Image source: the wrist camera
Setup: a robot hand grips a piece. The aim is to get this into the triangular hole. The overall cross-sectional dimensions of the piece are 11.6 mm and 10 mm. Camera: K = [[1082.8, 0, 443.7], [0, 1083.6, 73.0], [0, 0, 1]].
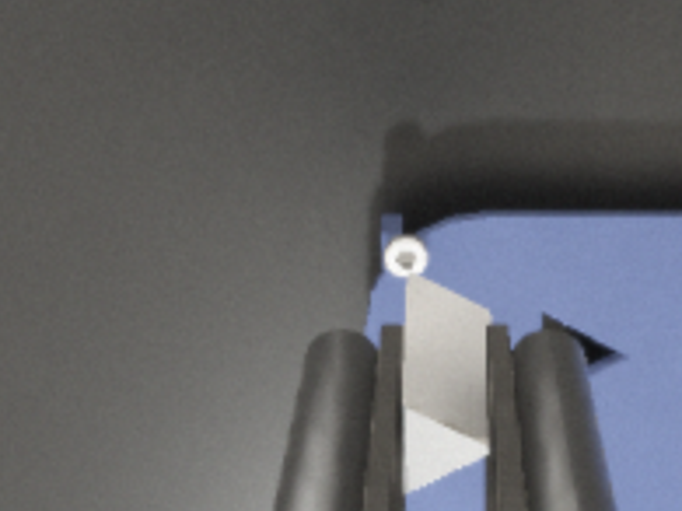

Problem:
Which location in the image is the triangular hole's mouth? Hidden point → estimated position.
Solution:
(568, 356)
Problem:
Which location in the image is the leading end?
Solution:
(435, 309)
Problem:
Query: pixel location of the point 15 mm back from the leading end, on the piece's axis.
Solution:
(435, 383)
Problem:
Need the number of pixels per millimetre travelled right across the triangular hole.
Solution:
7.0
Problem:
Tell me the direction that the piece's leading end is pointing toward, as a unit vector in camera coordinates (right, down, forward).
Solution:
[-0.01, -0.33, 0.94]
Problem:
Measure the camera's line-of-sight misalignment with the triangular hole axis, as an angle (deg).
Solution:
35
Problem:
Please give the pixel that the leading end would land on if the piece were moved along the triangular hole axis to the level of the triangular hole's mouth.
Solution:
(431, 241)
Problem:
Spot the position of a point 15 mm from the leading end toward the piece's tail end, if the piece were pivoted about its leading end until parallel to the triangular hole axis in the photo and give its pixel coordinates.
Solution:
(439, 383)
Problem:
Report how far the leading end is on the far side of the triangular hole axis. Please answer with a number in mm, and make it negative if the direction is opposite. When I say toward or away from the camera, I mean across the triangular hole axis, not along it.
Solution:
-22
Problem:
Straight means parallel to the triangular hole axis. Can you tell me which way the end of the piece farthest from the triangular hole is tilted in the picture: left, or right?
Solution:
Left
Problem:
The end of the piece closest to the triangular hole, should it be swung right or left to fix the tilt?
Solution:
It should be swung left.
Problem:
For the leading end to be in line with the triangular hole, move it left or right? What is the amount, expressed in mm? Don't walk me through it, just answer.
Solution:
16 mm right
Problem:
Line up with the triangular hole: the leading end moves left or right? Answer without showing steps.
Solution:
Right
